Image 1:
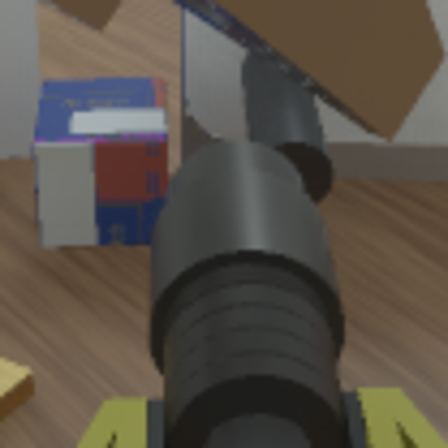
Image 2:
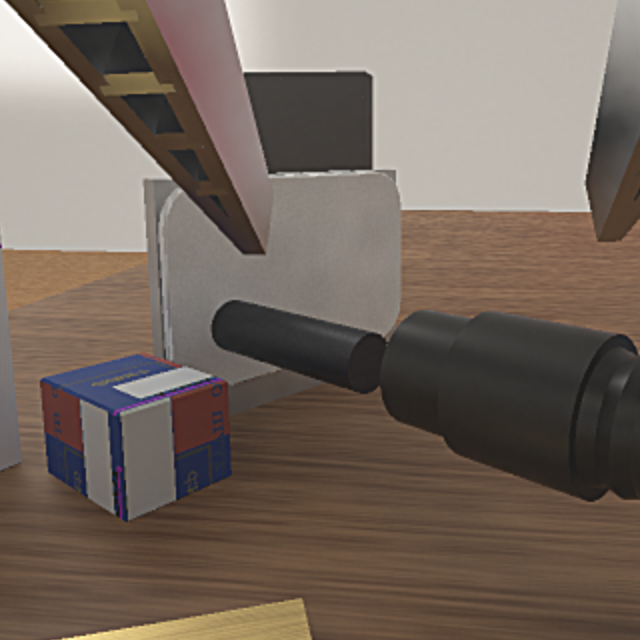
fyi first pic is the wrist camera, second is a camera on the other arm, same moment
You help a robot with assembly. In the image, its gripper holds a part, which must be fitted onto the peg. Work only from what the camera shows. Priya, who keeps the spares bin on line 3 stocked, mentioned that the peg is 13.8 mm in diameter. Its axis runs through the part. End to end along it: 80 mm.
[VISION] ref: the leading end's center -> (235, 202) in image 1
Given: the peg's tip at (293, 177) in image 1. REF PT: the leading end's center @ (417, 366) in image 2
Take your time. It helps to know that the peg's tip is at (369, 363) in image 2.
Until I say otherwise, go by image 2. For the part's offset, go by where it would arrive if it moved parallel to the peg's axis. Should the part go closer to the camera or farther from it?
Farther
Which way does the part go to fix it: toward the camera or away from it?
Away from the camera, 13.1 mm.
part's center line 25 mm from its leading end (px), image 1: (242, 285)
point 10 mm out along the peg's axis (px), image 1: (298, 204)
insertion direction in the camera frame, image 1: [-0.06, -0.67, 0.74]
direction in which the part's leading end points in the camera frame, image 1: [-0.05, -0.66, 0.74]
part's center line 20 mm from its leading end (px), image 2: (509, 390)
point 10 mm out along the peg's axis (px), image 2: (404, 372)
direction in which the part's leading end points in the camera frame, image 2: [-0.75, -0.11, 0.65]
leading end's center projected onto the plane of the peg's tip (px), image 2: (332, 343)
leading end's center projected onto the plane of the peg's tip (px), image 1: (229, 140)
